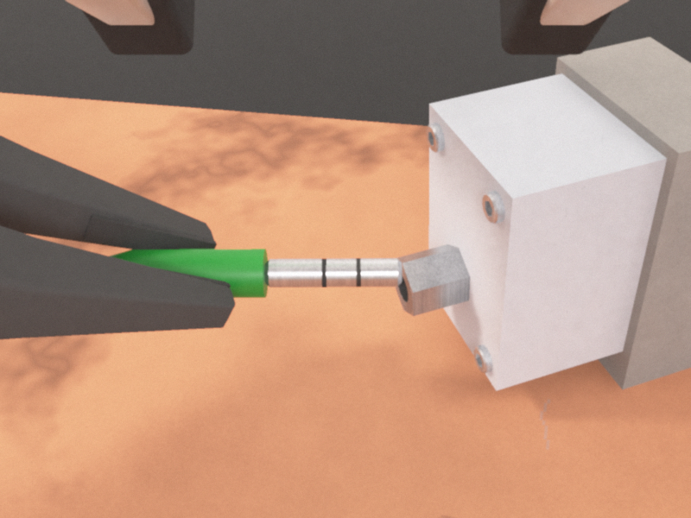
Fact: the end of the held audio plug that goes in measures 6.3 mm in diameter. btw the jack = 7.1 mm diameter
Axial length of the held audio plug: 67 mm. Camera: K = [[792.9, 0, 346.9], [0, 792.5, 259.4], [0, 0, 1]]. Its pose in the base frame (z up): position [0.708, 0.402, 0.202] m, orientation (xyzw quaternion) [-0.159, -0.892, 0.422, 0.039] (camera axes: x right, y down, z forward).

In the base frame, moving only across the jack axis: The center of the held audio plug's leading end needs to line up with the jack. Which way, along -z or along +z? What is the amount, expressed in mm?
-z, 9 mm

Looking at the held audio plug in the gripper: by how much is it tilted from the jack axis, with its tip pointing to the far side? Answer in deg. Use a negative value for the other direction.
-11.6

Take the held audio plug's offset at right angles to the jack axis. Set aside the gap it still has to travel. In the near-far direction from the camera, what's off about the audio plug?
It's too near the camera.

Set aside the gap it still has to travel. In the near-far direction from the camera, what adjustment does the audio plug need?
Move it farther from the camera.

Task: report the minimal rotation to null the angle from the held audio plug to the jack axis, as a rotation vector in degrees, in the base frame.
[0, 3, 19]

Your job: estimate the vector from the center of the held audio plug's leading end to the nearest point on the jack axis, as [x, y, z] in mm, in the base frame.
[0.0, -4.4, -8.7]

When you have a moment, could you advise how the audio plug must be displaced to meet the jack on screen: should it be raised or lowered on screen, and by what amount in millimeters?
Lowered, 3 mm

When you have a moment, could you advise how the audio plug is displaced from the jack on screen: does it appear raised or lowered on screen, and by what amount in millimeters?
Raised, 3 mm

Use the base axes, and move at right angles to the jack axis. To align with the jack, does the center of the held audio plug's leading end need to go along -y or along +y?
-y

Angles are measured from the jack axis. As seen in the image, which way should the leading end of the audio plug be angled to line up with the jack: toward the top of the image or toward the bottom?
top

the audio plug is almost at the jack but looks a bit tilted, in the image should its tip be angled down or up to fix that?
its tip should be angled up.

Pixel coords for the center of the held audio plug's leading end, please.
(401, 272)

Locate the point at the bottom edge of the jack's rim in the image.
(406, 302)

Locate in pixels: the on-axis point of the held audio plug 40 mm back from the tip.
(220, 273)

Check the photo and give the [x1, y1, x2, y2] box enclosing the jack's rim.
[397, 272, 408, 302]

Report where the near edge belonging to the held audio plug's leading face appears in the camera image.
(402, 271)

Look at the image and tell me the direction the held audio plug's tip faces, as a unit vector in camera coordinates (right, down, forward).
[1.00, -0.01, -0.01]

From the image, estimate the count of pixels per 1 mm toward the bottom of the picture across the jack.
4.3

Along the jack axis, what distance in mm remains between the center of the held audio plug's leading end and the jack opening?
2 mm

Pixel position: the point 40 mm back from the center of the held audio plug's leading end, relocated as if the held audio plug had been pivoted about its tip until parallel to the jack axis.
(224, 320)

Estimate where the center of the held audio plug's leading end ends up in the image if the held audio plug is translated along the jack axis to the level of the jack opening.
(409, 270)
